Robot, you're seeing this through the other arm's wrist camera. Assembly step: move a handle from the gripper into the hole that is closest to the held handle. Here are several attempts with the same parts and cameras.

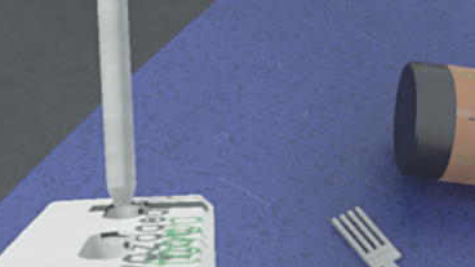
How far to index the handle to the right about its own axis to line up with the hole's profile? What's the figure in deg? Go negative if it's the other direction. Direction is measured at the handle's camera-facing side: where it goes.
0.5

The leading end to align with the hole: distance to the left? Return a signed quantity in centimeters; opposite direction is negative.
-0.06

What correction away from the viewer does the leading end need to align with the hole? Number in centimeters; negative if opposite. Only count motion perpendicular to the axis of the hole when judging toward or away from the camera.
0.41

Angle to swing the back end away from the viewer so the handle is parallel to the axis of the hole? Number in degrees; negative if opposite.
-8.3
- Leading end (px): (122, 204)
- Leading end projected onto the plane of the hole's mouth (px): (123, 213)

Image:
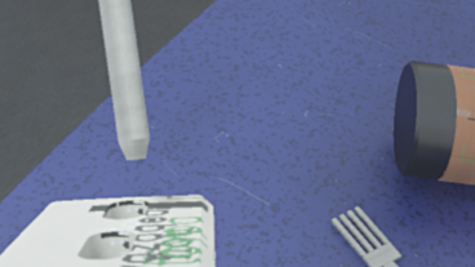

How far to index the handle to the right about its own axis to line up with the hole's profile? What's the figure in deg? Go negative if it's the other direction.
-16.6

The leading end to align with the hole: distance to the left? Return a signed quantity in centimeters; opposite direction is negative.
0.28

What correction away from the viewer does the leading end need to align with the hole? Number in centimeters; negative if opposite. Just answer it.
0.34

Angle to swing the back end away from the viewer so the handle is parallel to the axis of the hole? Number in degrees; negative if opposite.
-7.9
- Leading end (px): (136, 159)
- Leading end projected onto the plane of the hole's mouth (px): (139, 211)

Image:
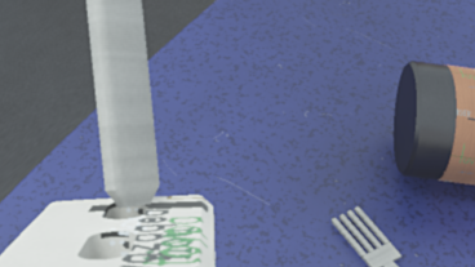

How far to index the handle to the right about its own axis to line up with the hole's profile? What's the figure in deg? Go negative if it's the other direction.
37.0

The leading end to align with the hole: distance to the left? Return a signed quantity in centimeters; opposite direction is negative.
0.19

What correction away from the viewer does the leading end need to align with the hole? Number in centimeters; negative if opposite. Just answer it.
0.02

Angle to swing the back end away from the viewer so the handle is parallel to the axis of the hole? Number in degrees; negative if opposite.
-9.1
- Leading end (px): (134, 205)
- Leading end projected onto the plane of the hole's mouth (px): (135, 208)

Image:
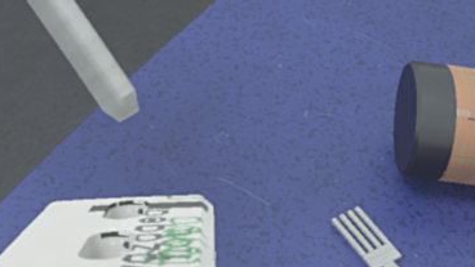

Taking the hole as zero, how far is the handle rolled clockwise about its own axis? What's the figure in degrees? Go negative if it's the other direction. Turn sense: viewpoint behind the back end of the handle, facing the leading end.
-26.3

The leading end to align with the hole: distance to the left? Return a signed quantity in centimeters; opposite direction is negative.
0.20

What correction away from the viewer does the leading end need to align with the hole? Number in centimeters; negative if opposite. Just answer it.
0.26

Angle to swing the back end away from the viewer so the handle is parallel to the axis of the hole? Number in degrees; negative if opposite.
-3.4
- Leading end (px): (129, 116)
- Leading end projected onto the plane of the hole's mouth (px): (135, 211)

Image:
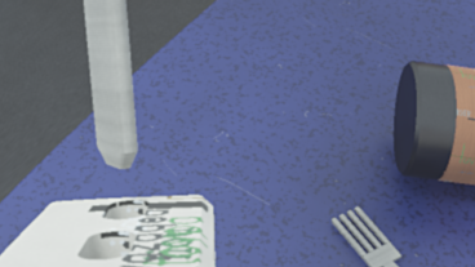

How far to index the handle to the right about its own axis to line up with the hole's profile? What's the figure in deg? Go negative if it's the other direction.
-32.0

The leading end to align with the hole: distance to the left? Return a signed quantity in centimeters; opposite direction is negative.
-0.10

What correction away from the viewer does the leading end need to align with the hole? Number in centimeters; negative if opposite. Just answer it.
-0.67

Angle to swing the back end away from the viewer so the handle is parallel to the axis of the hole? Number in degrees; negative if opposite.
3.7
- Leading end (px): (118, 165)
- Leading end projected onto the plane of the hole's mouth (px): (121, 203)

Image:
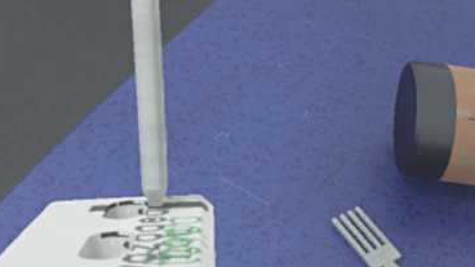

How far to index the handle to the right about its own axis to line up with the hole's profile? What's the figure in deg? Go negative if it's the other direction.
0.0

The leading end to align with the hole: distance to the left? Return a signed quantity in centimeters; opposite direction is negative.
0.66

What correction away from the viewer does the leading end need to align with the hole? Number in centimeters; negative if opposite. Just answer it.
0.08

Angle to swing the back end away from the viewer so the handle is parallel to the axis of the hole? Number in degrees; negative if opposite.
-2.0
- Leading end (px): (156, 202)
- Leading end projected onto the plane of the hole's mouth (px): (156, 208)

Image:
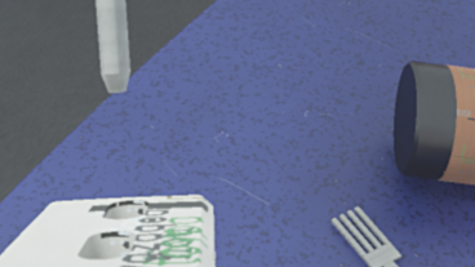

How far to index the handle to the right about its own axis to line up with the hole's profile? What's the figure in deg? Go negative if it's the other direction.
0.0

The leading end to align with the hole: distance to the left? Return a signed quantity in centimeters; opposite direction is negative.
0.00

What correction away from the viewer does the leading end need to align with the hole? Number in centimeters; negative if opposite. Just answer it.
0.00

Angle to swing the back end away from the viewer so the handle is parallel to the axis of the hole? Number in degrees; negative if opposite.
0.0
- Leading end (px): (117, 91)
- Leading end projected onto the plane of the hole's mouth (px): (126, 209)

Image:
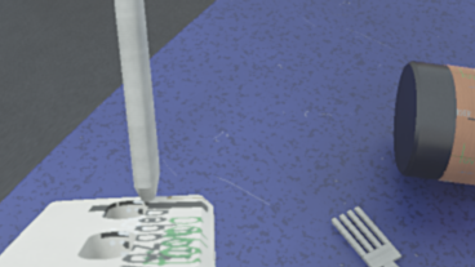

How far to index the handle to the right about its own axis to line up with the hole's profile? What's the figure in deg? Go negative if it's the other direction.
0.8

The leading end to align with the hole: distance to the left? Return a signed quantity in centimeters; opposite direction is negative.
0.52

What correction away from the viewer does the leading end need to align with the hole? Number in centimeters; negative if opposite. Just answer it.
-0.46

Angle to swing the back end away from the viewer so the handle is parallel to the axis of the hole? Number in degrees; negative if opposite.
5.9
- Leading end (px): (149, 195)
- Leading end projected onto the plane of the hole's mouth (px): (149, 203)
